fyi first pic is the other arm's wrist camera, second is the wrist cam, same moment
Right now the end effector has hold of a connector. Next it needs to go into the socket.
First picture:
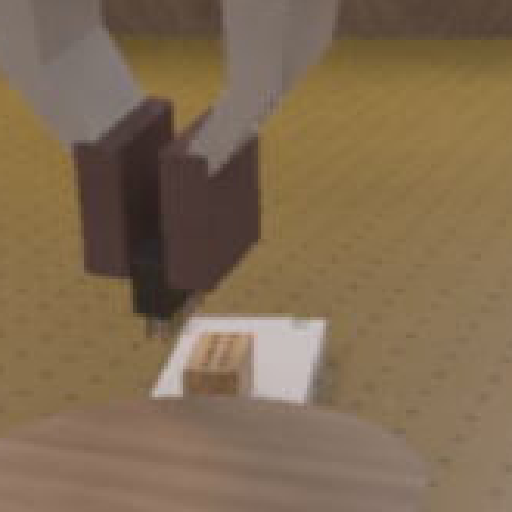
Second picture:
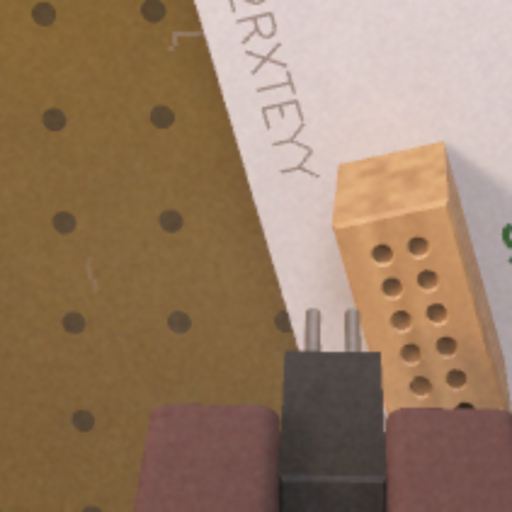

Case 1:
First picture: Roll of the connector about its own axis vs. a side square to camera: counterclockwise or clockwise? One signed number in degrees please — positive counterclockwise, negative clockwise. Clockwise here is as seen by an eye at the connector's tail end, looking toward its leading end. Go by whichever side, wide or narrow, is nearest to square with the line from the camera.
-26
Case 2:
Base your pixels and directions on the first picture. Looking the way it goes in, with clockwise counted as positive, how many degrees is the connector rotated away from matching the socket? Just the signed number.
+16
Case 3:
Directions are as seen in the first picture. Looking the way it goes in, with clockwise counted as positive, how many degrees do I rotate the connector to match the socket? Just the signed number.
-16
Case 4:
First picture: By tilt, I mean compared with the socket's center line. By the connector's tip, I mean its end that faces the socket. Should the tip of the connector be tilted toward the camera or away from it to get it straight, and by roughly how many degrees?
Toward the camera, 11°
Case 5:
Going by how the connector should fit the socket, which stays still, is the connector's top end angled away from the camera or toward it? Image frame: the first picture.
The top end is angled 11 degrees toward the camera.
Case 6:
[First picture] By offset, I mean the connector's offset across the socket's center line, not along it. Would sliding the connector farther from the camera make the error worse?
Yes
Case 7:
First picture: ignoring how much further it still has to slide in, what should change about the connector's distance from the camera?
make it closer
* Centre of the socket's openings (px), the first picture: [218, 350]
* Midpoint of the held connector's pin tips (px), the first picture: [176, 321]
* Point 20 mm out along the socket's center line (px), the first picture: [216, 255]
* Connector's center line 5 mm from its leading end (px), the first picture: [174, 299]
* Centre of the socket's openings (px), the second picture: [424, 334]
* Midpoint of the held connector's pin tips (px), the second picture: [332, 391]
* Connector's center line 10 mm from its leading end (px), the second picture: [332, 487]
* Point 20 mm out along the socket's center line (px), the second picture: [428, 487]
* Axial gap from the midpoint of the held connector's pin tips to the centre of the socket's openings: 6.0 mm
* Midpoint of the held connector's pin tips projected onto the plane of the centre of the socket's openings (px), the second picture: [336, 350]
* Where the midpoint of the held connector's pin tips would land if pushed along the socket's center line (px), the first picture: [177, 349]
